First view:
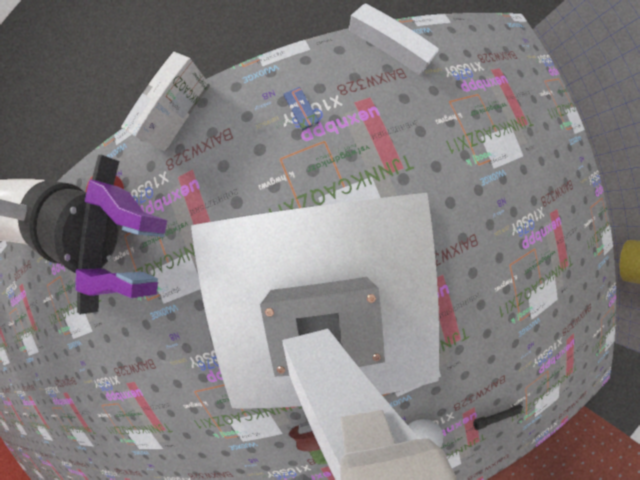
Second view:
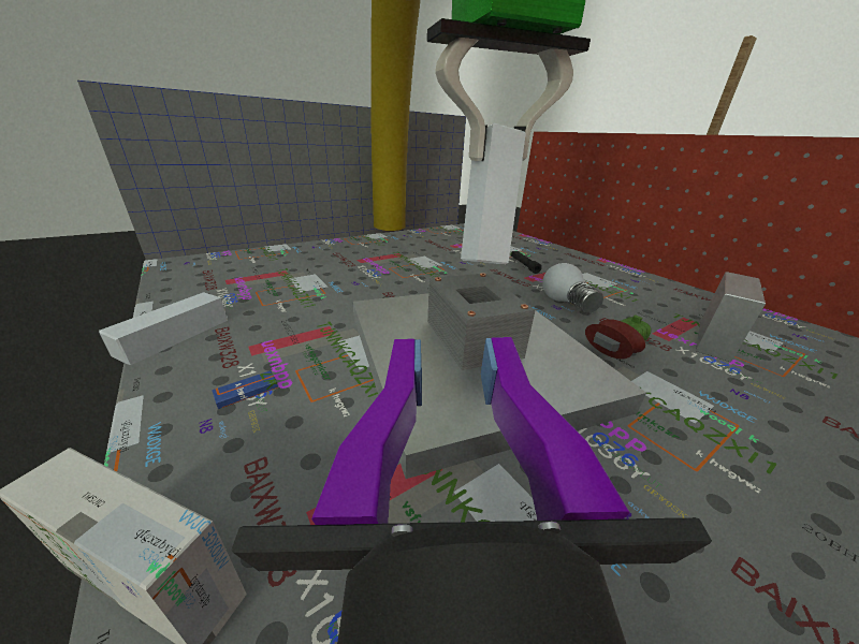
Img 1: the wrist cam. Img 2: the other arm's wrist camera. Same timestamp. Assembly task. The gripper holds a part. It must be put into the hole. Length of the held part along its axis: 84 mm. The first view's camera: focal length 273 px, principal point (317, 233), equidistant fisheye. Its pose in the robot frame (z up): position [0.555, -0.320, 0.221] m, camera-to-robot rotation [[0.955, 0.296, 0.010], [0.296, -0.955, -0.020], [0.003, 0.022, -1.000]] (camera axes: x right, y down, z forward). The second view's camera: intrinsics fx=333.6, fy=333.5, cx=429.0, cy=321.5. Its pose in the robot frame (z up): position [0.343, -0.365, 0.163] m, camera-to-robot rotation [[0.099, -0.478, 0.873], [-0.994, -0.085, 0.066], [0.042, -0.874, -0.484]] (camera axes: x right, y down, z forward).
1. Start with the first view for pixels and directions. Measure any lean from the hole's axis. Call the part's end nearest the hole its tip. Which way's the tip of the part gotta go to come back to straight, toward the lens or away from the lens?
Away

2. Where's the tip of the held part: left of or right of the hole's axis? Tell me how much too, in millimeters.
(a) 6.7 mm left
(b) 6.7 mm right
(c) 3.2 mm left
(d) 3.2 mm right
a

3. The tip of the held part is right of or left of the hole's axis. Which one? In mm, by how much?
6.7 mm left

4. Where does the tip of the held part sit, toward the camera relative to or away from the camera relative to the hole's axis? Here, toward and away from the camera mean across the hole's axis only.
toward

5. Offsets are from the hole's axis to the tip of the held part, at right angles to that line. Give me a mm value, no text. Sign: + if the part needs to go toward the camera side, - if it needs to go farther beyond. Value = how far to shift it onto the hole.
-1.2

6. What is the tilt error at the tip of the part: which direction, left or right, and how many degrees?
Left, 18°

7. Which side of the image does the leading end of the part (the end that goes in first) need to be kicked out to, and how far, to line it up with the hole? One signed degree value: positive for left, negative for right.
-18°

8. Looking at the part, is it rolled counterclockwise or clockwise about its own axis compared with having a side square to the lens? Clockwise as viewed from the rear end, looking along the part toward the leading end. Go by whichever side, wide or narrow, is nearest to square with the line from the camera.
clockwise

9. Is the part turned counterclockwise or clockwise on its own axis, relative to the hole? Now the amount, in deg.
0 degrees
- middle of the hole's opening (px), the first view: (319, 335)
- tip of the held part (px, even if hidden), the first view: (307, 352)
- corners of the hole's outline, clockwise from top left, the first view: (295, 318), (338, 312), (343, 350), (302, 356)
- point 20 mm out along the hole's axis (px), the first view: (320, 348)
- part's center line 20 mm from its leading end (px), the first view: (319, 373)
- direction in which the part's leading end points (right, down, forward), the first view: [-0.31, -0.14, 0.94]
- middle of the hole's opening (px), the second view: (477, 294)
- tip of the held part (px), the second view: (483, 262)
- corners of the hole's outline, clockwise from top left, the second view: (454, 289), (485, 286), (502, 299), (469, 303)
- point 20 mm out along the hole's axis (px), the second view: (481, 269)
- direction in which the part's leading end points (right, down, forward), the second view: [-0.09, 0.98, 0.17]
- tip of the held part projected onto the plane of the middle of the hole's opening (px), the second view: (479, 298)
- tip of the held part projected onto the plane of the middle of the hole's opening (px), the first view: (309, 333)

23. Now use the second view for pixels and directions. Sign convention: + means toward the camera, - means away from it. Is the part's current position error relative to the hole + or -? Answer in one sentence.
The error is +.
